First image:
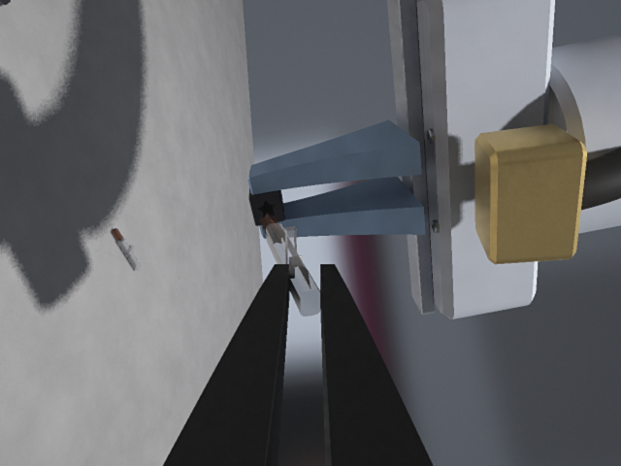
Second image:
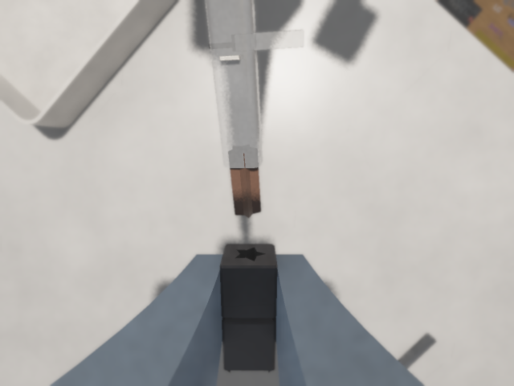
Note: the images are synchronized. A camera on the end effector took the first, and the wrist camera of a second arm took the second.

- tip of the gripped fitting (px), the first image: [267, 220]
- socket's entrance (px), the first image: [267, 209]
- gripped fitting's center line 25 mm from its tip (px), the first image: [284, 253]
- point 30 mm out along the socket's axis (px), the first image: [268, 245]
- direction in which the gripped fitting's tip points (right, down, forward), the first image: [-0.30, -0.42, 0.86]
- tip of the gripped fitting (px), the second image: [247, 211]
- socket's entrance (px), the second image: [249, 253]
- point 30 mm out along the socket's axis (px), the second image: [248, 113]
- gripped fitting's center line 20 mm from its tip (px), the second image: [239, 117]
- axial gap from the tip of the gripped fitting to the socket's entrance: 0.0096 m
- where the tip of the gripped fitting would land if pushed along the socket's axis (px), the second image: [247, 253]
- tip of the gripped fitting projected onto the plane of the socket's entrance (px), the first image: [266, 210]

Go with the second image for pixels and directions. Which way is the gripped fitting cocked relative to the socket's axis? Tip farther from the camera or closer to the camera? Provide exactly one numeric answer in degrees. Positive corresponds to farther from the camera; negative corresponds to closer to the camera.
+10.6

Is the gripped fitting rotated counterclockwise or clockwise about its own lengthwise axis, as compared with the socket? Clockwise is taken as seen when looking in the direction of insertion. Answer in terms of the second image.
clockwise

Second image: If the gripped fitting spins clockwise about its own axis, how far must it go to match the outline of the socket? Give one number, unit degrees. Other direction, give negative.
-9.7

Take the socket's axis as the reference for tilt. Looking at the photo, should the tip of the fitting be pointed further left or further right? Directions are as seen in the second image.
It should be pointed further left.
